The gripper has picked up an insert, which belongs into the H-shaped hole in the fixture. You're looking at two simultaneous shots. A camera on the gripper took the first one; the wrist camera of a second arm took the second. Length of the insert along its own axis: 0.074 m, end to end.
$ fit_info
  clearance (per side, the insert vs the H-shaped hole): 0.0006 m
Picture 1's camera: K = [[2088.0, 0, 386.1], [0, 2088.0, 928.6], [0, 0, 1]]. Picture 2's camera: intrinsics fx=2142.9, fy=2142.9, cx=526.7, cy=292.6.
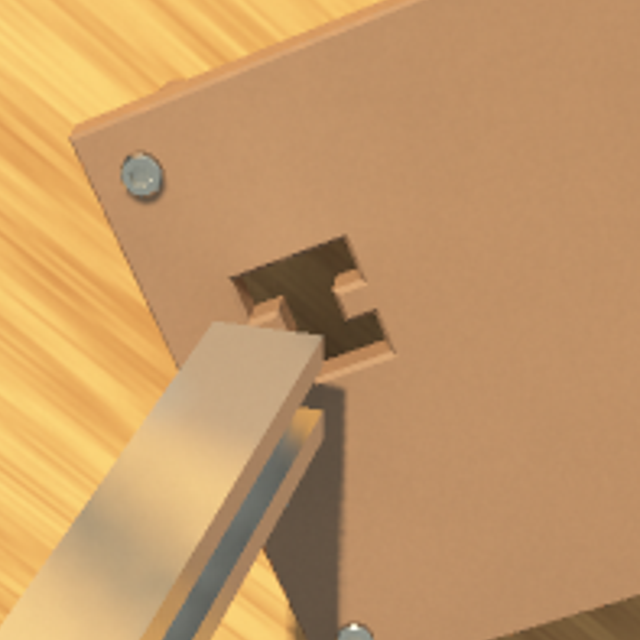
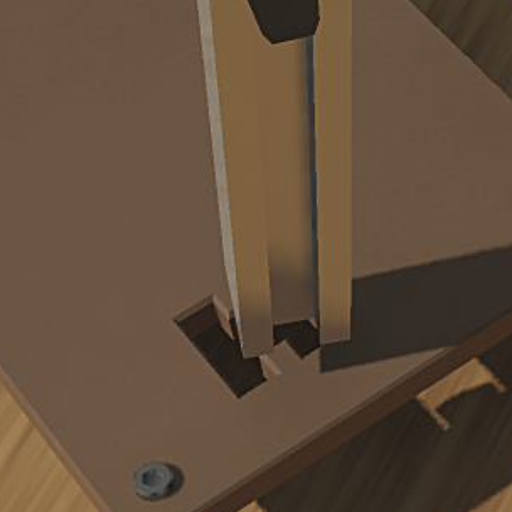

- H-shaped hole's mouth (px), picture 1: (311, 318)
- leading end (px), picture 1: (270, 378)
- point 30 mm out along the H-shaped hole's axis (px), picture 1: (272, 446)
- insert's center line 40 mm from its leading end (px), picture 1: (137, 591)
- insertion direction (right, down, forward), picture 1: [0.09, -0.61, 0.79]
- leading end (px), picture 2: (287, 304)
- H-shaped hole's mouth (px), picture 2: (257, 326)
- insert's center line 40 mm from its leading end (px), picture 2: (276, 90)
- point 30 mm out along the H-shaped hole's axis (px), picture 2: (216, 146)
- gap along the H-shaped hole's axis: 7.2 mm
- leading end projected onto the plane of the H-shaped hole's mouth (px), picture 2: (295, 343)
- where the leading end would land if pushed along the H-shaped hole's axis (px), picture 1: (279, 350)

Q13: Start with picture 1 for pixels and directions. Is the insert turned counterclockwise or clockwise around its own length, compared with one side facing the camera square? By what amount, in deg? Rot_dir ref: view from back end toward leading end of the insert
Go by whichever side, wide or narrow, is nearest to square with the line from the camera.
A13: counterclockwise, 29°

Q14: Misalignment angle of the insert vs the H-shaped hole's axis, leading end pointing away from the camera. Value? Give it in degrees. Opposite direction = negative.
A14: -6

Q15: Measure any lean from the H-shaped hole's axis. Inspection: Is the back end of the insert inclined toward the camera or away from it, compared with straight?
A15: The back end is inclined 6° away from the camera.

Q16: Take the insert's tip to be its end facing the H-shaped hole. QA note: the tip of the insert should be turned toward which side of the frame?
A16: Left

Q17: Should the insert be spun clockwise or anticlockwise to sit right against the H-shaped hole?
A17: anticlockwise

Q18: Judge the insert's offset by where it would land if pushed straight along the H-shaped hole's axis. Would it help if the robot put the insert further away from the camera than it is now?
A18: No

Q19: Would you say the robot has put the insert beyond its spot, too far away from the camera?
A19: Yes
